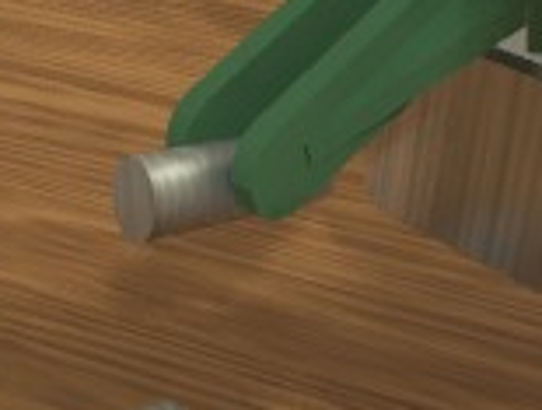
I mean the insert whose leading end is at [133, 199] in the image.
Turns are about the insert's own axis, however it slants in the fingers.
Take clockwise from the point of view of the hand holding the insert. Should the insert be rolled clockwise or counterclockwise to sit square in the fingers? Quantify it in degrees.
Counterclockwise, 19.0 degrees
